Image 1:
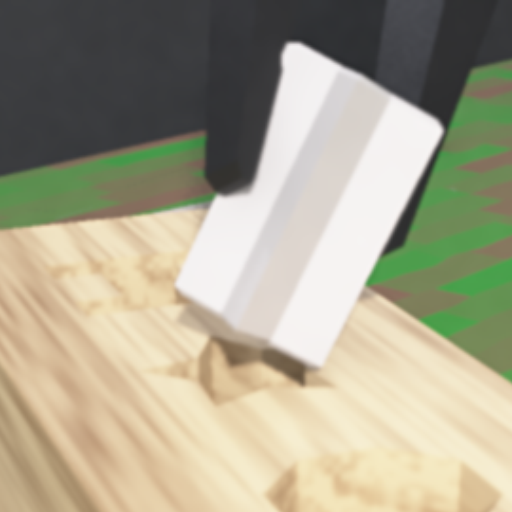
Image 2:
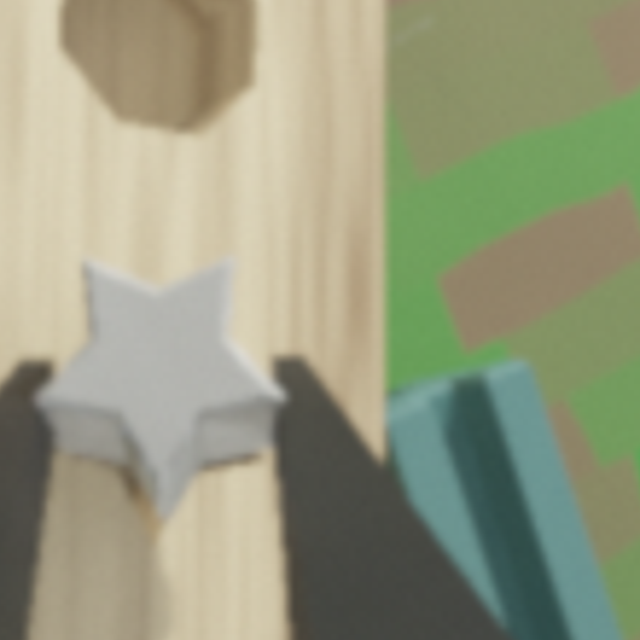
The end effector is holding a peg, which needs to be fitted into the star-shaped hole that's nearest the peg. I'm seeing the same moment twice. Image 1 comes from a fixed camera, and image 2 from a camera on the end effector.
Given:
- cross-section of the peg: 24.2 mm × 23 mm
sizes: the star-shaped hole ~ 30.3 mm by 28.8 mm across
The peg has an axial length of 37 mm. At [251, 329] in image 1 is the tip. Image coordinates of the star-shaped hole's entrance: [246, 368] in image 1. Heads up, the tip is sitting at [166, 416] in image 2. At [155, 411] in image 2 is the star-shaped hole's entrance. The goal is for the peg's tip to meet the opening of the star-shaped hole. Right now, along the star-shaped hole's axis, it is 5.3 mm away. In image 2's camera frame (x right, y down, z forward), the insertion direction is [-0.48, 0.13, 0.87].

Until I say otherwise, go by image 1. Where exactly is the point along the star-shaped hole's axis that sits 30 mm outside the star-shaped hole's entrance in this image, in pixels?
[240, 157]
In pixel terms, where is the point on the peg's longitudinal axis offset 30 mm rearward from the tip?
[346, 135]
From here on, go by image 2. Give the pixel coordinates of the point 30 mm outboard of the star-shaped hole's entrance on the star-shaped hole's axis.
[291, 380]
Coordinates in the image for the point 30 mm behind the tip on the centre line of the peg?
[160, 371]
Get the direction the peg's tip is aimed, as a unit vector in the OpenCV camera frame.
[0.02, 0.18, 0.98]
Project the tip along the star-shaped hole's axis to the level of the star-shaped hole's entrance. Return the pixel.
[144, 421]
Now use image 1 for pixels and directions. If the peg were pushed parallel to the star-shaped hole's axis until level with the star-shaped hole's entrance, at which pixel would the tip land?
[251, 364]
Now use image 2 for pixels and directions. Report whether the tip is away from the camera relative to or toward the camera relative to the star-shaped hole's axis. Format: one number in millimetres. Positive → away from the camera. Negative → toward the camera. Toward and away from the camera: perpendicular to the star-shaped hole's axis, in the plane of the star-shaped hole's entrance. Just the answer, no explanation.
-1.7
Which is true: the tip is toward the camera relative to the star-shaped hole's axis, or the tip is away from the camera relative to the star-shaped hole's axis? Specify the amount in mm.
Toward, 1.7 mm
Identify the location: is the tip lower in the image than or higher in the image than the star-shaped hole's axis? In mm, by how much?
Lower, 0.8 mm
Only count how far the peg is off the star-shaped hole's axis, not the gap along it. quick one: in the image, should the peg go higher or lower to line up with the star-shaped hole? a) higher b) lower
a
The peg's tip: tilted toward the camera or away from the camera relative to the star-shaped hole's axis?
Away
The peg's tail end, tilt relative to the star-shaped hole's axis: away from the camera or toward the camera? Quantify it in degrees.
Toward, 28°
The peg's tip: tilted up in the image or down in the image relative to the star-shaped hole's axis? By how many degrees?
Down, 9°
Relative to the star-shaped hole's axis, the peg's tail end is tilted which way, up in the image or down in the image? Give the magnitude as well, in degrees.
Up, 9°
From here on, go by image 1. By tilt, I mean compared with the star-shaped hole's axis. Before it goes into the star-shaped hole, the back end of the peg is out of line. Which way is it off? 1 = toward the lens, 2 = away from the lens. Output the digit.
2
